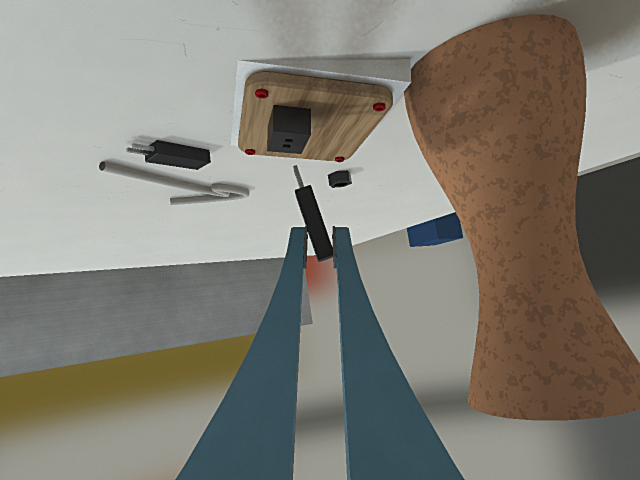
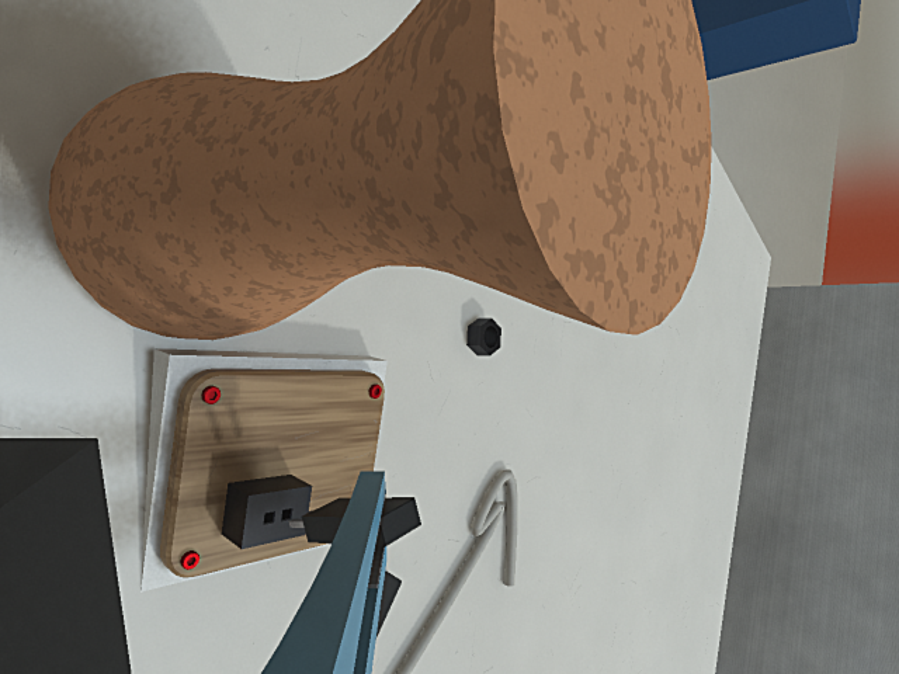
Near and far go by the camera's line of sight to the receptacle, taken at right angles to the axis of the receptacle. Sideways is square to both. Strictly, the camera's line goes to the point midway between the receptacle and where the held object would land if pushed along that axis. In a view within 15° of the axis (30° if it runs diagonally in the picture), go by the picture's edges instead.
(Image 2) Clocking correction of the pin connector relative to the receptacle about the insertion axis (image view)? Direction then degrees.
CW 13.0 deg
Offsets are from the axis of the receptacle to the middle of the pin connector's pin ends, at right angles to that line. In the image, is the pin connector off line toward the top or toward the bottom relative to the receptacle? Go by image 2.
Toward the top
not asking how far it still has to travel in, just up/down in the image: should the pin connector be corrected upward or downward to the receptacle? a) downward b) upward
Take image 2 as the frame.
a
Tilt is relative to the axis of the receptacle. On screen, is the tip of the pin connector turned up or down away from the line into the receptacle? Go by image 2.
down
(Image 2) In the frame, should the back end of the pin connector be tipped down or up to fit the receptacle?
down
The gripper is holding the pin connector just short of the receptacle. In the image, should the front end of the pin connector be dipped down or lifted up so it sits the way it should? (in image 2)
up
